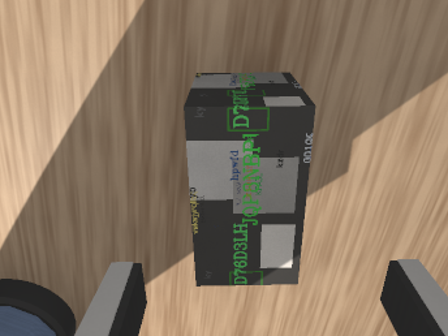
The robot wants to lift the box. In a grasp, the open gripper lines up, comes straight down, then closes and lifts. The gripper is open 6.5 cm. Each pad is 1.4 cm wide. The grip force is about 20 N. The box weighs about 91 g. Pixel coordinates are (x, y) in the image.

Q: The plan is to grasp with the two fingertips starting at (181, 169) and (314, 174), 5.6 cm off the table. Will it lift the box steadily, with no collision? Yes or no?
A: Yes
